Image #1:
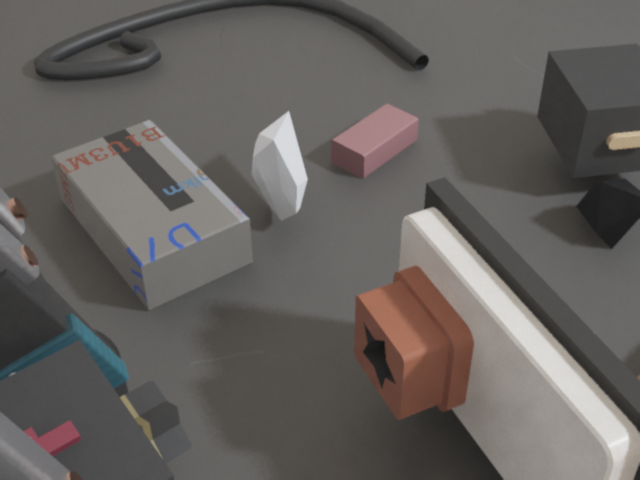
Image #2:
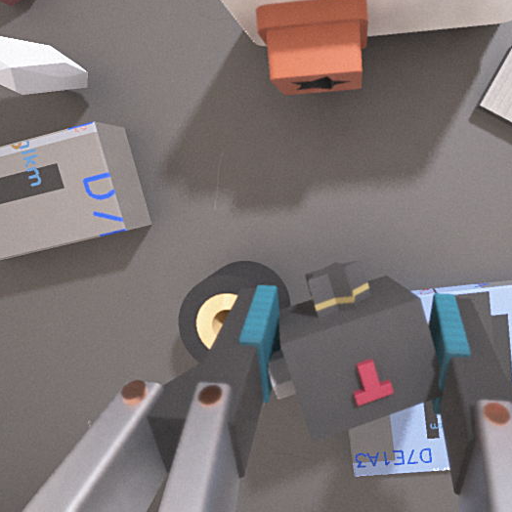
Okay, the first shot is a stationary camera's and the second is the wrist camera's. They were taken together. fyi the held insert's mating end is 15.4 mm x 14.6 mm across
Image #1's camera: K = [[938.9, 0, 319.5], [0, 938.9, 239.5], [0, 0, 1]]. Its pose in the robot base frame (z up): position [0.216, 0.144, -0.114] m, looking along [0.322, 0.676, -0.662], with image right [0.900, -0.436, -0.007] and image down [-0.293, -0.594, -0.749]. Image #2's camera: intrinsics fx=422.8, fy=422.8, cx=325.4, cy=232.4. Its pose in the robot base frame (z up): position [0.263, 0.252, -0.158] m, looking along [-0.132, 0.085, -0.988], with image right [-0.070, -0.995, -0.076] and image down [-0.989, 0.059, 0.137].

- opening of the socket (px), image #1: (377, 357)
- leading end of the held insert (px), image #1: (170, 415)
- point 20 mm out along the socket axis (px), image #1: (293, 389)
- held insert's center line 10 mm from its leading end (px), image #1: (125, 441)
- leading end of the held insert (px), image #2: (330, 269)
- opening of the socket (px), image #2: (319, 84)
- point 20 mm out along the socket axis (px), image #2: (324, 164)
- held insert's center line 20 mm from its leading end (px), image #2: (352, 342)
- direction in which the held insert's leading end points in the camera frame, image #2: [-0.28, -0.95, -0.12]
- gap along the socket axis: 46 mm
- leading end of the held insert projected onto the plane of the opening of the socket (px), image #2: (317, 78)
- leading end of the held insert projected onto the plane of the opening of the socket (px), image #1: (378, 338)

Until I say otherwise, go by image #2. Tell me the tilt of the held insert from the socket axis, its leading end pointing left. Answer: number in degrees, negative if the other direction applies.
12

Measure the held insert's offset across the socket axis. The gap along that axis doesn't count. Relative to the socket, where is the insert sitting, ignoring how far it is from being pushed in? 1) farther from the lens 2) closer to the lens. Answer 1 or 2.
2

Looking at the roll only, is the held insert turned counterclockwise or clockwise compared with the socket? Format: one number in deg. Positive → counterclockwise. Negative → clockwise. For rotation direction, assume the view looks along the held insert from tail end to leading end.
-12

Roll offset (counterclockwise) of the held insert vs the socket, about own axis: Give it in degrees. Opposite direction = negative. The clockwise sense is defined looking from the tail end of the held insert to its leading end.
-12

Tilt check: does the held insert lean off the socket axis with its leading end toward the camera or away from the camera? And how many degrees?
away, 1°

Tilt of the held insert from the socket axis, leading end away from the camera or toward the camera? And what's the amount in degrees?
away, 1°

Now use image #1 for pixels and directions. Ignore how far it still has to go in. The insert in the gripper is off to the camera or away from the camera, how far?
To the camera, 5 mm.

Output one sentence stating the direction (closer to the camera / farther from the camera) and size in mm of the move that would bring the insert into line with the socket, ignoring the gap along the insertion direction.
Move it 5 mm farther from the camera.
